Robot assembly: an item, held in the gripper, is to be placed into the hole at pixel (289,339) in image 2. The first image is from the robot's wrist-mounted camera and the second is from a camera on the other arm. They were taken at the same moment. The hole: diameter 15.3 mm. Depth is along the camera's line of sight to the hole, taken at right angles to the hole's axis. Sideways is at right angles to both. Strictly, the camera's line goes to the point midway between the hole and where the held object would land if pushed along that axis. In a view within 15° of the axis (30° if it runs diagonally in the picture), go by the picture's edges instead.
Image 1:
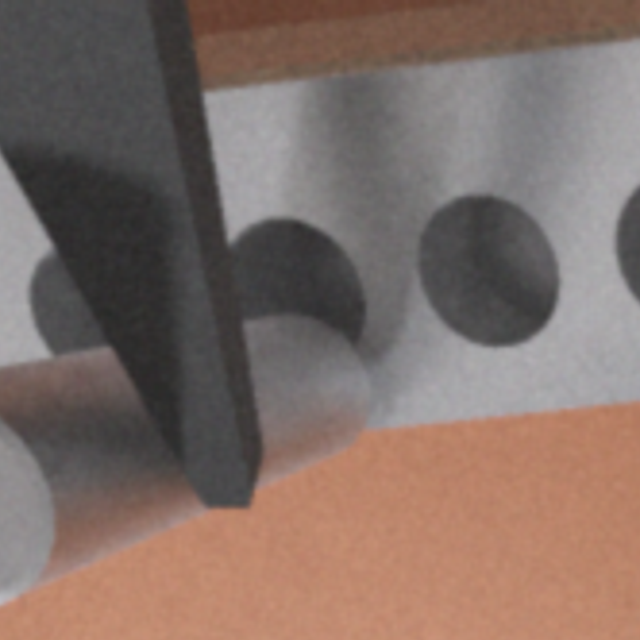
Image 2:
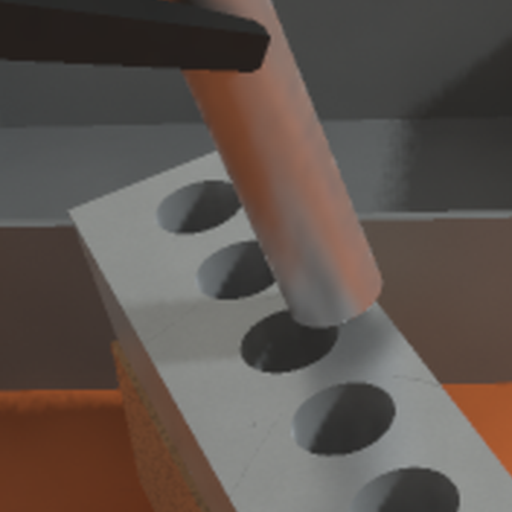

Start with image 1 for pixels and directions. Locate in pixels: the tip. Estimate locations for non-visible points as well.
x=303, y=387
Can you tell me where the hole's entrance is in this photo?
x=294, y=294
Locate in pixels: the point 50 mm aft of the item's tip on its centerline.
x=109, y=448
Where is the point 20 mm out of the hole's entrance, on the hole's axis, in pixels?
x=226, y=327
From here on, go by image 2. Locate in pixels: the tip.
x=336, y=297
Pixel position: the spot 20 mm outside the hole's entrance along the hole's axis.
x=257, y=235
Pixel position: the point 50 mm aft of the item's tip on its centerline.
x=218, y=19
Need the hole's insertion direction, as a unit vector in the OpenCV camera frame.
[0.16, 0.77, 0.62]
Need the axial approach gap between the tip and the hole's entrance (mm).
4.1 mm
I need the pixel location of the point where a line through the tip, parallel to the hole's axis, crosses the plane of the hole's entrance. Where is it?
x=342, y=318
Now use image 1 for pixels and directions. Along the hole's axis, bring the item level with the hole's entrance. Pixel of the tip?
x=315, y=379
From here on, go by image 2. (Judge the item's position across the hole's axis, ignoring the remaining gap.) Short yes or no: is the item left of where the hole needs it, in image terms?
No
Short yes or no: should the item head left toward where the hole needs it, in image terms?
Yes
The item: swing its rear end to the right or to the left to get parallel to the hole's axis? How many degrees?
Right, 6 degrees
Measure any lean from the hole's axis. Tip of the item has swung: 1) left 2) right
2
